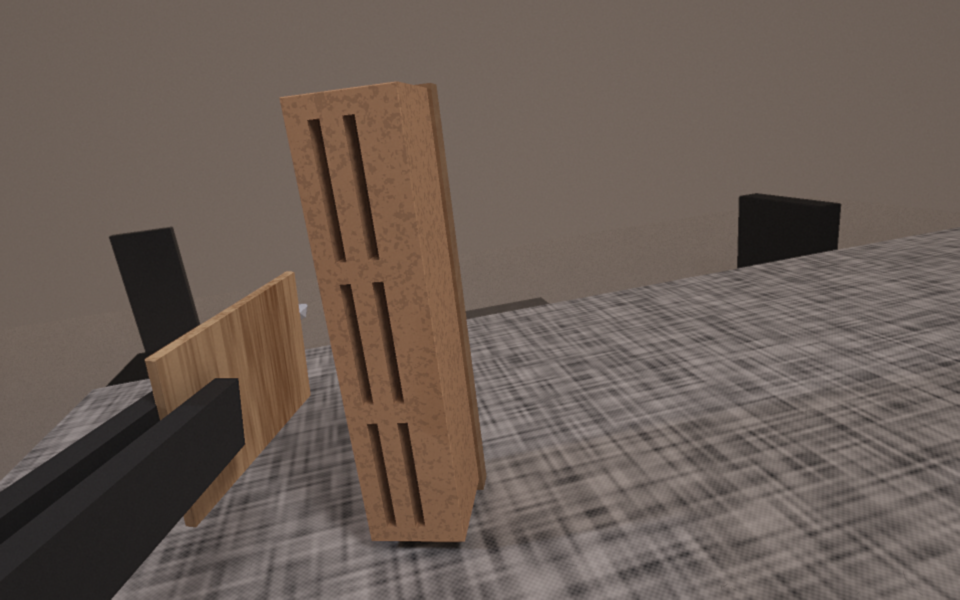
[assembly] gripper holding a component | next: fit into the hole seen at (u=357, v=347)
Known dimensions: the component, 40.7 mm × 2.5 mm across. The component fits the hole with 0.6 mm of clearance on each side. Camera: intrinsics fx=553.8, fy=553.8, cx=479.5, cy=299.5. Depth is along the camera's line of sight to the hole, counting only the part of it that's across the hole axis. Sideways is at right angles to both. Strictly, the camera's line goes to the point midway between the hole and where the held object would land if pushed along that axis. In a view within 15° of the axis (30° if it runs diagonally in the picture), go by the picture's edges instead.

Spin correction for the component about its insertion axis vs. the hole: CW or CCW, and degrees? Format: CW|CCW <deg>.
CCW 6
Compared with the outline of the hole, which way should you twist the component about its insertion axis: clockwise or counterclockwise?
Twist it counterclockwise.
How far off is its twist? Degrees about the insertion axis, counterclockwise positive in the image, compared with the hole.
-6
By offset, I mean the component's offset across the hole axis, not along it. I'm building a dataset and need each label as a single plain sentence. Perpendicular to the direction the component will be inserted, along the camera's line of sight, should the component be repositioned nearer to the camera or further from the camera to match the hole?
It should be repositioned nearer to the camera.
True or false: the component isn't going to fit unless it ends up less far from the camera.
True
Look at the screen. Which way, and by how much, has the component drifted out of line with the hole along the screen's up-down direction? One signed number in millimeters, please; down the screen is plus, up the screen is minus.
-15.0 mm
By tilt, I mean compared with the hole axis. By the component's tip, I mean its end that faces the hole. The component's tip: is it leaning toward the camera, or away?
toward
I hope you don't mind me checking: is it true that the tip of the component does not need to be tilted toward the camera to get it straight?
Yes
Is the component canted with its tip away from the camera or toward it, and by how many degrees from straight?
Tip toward the camera, 2°
